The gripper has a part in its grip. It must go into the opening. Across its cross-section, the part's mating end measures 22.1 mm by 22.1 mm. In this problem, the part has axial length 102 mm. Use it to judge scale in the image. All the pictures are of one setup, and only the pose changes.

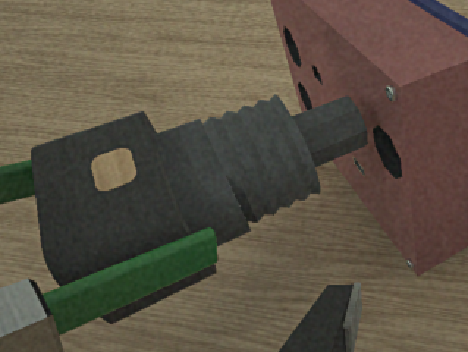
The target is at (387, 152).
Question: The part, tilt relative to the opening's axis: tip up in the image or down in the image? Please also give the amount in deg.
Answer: 0°
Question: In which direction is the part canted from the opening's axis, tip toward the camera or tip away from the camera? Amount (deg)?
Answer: 0°
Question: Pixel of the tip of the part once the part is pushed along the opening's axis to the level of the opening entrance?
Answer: (373, 113)

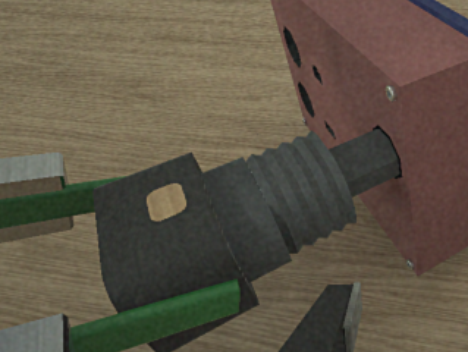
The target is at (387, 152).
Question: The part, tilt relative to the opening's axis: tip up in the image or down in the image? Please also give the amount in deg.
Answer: 0°
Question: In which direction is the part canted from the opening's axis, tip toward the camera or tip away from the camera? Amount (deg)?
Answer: 0°
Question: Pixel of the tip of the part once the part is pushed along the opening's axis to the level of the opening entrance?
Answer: (387, 152)

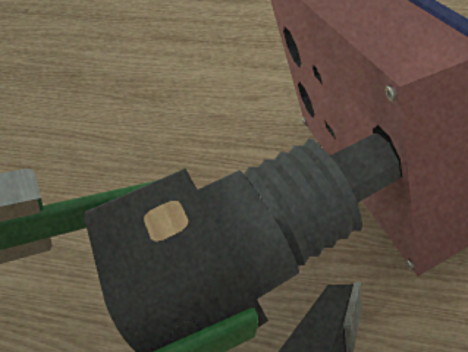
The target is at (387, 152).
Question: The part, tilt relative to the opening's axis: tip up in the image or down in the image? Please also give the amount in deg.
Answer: Up, 3°
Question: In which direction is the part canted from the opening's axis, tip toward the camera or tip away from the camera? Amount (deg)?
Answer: Away, 4°
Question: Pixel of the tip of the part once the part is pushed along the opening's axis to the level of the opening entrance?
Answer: (389, 155)

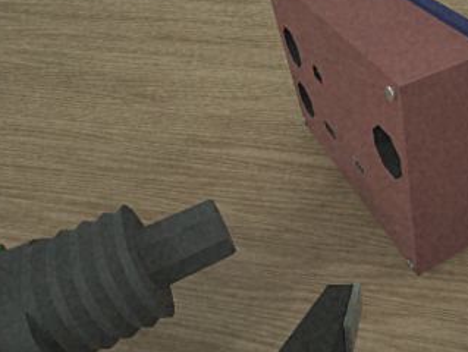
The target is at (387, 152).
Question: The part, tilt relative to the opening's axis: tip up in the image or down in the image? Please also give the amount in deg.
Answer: 0°
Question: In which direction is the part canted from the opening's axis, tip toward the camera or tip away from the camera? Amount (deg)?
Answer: 0°
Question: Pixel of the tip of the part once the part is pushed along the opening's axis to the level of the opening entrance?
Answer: (386, 152)

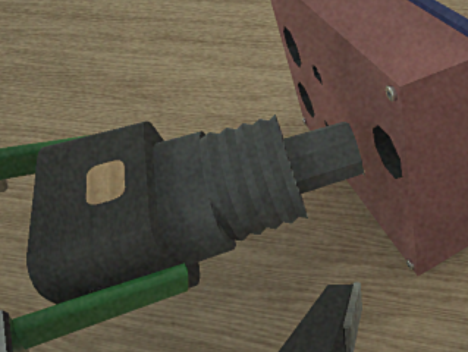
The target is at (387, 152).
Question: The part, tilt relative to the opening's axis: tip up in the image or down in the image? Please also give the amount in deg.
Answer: Down, 7°
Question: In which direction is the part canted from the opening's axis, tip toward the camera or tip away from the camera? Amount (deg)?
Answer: Toward, 8°
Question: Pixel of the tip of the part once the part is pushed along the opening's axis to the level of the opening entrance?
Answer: (383, 134)

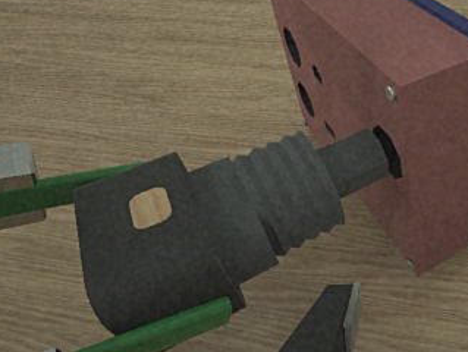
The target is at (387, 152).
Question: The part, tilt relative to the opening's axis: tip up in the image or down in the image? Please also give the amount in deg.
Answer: 0°
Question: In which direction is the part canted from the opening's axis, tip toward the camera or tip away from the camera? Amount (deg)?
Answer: 0°
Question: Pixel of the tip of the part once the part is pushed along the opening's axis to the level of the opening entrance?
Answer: (385, 147)

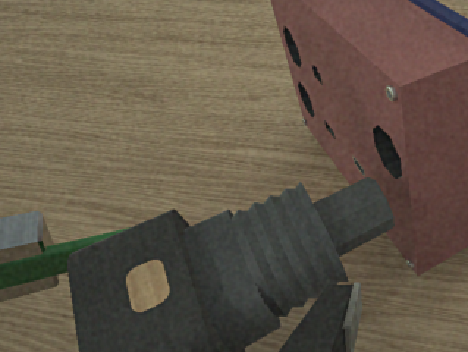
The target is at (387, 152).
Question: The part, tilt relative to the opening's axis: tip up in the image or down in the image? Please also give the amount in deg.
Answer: 0°
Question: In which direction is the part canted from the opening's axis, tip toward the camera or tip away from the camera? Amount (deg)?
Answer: Toward, 4°
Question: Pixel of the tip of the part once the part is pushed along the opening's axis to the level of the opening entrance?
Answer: (407, 188)

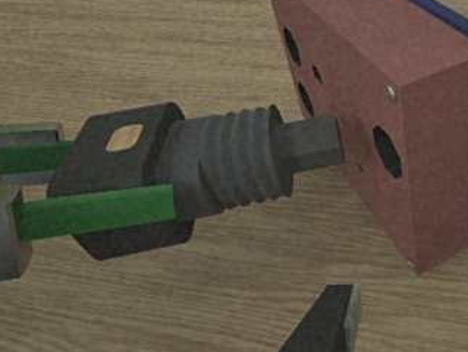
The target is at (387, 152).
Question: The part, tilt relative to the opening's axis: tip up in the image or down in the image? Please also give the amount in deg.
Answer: Down, 13°
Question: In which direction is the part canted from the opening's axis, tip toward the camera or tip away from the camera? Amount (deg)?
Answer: Toward, 17°
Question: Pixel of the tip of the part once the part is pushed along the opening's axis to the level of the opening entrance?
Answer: (366, 128)
